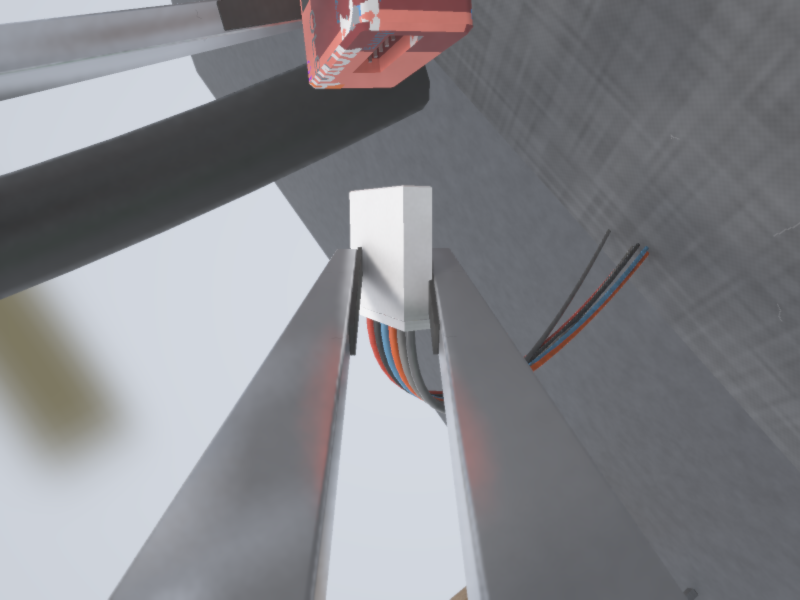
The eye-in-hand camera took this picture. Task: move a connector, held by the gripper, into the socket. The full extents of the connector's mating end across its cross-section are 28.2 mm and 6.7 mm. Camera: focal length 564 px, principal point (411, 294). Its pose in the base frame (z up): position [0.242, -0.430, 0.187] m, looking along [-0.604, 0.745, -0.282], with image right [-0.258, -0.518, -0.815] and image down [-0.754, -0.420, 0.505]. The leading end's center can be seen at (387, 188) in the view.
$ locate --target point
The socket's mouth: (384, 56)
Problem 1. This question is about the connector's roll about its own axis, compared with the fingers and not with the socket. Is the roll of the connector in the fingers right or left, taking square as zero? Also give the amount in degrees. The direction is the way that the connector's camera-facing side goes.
Right, 26.5°

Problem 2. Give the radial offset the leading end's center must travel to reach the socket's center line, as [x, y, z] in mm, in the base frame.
[-0.4, -1.1, -1.8]

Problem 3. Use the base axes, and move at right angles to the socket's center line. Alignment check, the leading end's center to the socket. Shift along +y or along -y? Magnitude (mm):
-y, 1.1 mm

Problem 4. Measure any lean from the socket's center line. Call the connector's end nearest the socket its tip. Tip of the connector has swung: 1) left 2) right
2

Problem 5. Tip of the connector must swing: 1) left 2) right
1

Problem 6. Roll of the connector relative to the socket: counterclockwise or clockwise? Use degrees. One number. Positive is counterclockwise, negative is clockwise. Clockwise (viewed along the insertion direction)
-7.9

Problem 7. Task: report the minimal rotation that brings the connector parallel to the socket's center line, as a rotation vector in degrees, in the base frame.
[2, -4, 1]

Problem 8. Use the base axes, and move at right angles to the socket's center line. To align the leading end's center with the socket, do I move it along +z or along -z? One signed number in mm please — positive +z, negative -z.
-1.8

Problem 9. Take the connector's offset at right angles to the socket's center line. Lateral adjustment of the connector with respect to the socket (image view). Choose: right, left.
Right

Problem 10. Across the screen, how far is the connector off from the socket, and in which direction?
2.1 mm to the left
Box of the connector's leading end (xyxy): [349, 185, 431, 191]
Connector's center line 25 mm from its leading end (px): (388, 298)
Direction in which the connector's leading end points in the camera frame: [-0.01, -0.99, -0.14]
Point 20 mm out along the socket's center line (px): (393, 150)
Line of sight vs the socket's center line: 75.9°
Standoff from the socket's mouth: 28.2 mm
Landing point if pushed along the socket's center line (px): (374, 57)
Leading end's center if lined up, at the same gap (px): (396, 187)
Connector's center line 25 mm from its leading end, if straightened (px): (397, 298)
